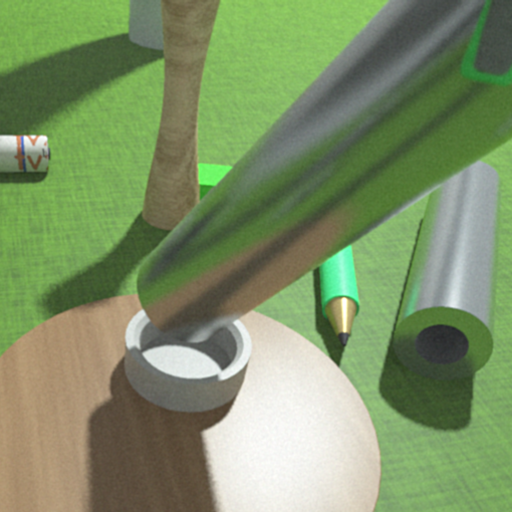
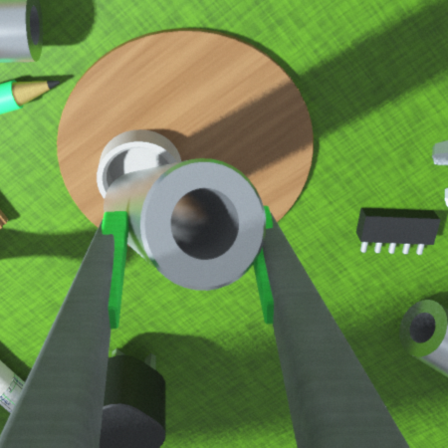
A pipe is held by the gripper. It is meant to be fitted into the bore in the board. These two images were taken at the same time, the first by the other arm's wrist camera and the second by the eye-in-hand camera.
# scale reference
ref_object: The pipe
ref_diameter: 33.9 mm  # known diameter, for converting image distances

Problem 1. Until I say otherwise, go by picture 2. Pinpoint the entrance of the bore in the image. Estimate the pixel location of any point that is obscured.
[139, 179]
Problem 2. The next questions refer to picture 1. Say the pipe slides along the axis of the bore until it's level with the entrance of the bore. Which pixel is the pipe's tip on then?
[178, 334]
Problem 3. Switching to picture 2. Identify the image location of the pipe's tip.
[138, 206]
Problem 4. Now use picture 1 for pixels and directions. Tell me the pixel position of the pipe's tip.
[183, 294]
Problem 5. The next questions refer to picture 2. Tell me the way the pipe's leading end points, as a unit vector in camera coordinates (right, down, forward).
[-0.16, 0.16, 0.97]
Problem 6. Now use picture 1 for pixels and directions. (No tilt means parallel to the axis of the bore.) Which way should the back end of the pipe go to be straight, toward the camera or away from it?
Away from the camera, by 22°.
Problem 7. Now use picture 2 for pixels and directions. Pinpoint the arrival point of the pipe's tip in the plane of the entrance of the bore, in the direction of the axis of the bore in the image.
[139, 186]
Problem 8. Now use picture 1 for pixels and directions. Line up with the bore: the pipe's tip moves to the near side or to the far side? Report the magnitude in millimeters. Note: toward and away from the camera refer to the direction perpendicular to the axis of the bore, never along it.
Near side, 1.3 mm
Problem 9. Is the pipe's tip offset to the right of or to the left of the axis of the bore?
Left
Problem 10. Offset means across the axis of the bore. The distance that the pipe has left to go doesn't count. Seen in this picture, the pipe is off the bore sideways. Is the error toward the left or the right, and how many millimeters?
Toward the left, 3.8 mm
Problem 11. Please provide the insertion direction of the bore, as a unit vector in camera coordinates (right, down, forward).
[-0.08, 0.72, 0.69]
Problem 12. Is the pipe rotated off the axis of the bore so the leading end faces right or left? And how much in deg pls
Left, 26°
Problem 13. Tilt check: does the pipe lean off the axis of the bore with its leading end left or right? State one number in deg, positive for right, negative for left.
-26
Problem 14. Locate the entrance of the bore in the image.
[188, 338]
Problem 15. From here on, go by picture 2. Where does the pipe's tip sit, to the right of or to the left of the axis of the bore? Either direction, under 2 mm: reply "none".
none
